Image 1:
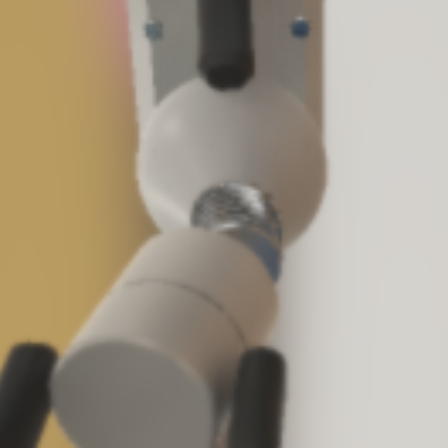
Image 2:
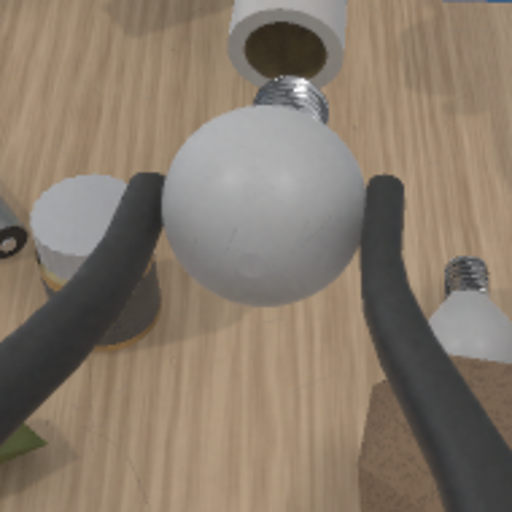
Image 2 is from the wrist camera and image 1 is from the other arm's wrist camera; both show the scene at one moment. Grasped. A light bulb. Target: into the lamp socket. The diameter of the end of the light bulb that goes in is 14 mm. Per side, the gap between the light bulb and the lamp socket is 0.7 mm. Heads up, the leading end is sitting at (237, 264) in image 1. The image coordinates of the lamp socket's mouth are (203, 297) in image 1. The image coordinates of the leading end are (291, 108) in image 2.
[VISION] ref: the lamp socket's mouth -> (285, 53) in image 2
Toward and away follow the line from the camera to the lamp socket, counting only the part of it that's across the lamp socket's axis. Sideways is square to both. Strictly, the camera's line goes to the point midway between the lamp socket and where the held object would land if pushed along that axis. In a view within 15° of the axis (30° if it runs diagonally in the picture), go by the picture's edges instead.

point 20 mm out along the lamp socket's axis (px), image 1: (243, 233)
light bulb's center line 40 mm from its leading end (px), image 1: (232, 149)
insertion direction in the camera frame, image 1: [-0.17, 0.55, -0.82]
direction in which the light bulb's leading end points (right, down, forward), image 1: [0.12, 0.58, -0.80]
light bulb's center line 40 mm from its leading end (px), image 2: (259, 234)
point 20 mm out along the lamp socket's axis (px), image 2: (277, 130)
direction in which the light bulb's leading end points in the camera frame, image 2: [-0.02, -0.56, 0.83]
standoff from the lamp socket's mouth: 13.8 mm
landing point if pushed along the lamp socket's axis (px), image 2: (297, 56)
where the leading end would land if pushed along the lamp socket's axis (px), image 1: (209, 310)
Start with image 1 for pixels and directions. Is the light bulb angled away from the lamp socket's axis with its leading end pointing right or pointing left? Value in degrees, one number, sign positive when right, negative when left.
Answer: 15
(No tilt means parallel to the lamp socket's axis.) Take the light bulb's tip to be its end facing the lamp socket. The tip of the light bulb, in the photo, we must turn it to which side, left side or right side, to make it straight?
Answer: left
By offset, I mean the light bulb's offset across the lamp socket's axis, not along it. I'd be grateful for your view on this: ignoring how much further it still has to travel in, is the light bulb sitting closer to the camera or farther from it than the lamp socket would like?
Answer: farther
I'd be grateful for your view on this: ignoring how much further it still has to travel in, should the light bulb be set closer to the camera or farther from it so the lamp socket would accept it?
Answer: closer
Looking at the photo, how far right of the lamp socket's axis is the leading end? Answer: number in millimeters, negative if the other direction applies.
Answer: 1.6
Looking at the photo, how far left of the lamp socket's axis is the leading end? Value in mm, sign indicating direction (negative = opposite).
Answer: -1.6
